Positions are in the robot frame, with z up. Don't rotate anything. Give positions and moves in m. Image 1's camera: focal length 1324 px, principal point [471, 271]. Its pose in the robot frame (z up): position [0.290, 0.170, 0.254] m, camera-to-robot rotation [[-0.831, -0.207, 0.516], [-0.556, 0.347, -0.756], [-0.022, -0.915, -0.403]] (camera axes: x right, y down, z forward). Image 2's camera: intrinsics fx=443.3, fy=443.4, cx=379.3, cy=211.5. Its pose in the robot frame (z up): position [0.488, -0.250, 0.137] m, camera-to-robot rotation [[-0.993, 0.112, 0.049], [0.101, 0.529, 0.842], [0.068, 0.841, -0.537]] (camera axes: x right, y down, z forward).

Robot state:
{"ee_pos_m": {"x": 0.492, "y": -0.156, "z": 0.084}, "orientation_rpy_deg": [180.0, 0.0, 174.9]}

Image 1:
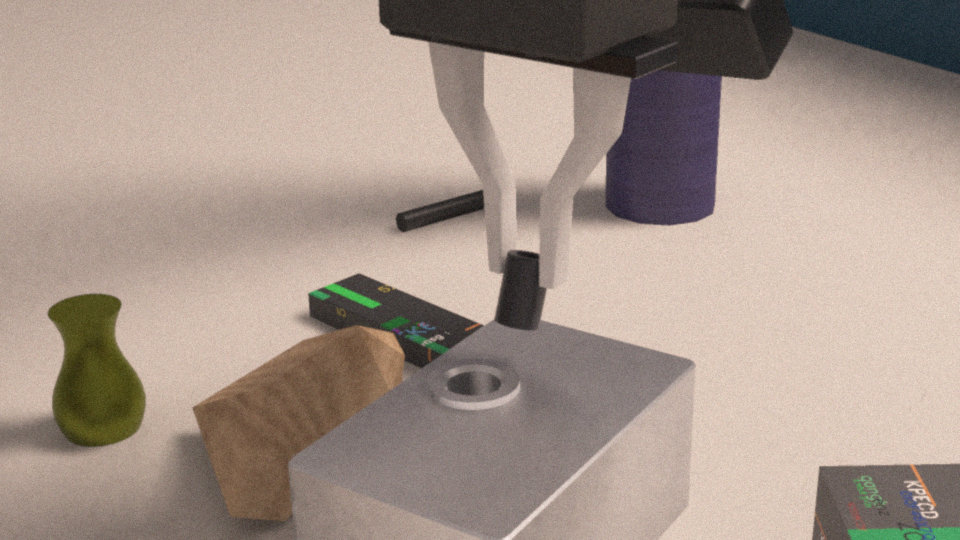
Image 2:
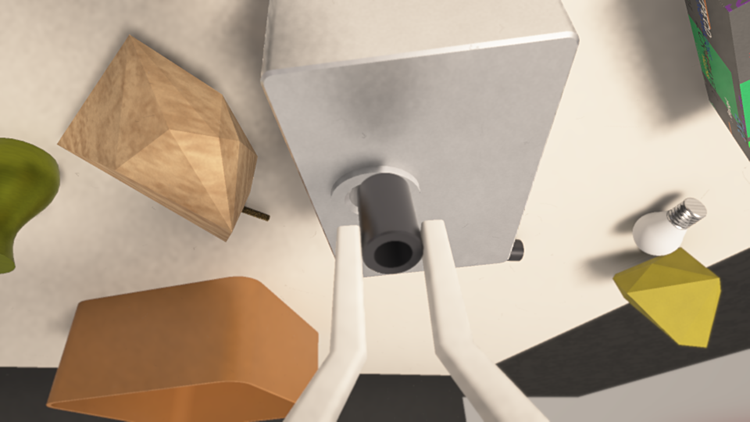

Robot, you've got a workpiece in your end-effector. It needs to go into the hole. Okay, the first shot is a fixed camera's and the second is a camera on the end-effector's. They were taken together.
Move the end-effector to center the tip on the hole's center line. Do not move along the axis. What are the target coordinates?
{"x": 0.496, "y": -0.136, "z": 0.084}
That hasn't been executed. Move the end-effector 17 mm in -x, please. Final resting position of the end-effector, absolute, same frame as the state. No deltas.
{"x": 0.475, "y": -0.156, "z": 0.084}
